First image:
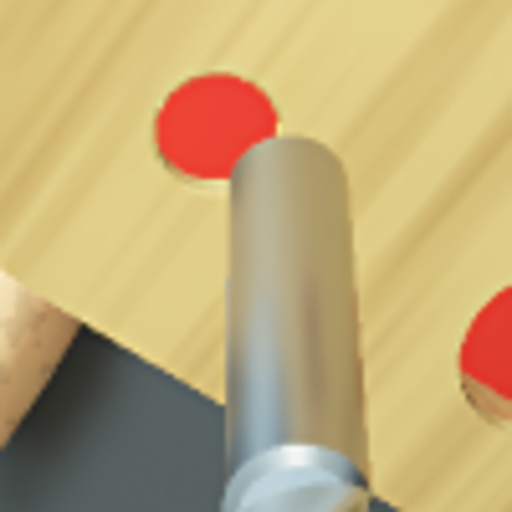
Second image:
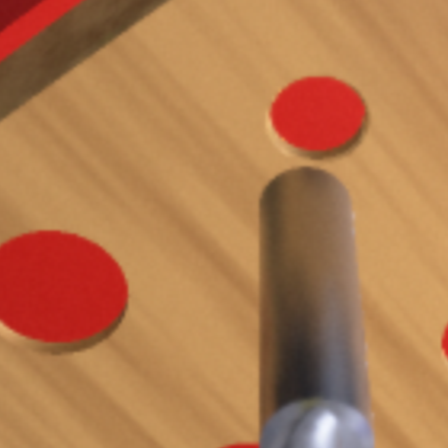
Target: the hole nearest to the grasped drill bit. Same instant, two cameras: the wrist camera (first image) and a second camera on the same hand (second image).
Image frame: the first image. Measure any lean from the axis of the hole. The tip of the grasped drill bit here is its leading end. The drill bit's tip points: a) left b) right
b
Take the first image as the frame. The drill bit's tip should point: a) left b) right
a
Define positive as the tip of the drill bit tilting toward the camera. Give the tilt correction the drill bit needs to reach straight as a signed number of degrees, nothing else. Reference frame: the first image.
-2
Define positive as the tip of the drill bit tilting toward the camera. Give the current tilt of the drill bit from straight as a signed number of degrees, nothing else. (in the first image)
2
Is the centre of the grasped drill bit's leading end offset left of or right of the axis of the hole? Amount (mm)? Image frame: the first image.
right, 4.6 mm
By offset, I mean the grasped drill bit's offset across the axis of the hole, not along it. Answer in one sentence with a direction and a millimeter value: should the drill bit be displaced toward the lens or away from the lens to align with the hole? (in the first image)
It should be displaced 0.8 mm toward the lens.
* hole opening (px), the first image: (217, 135)
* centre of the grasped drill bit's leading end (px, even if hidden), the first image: (288, 184)
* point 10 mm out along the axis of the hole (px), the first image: (224, 196)
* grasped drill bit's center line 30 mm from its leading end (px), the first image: (295, 421)
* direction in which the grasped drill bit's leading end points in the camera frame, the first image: [0.03, -0.65, 0.76]
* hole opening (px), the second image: (317, 120)
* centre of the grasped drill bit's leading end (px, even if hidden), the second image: (305, 203)
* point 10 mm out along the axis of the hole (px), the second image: (322, 173)
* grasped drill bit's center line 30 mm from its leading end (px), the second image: (313, 381)
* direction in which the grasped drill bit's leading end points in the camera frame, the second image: [0.03, -0.65, 0.76]
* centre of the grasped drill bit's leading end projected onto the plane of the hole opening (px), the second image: (301, 159)
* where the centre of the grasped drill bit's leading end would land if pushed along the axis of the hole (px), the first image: (279, 135)
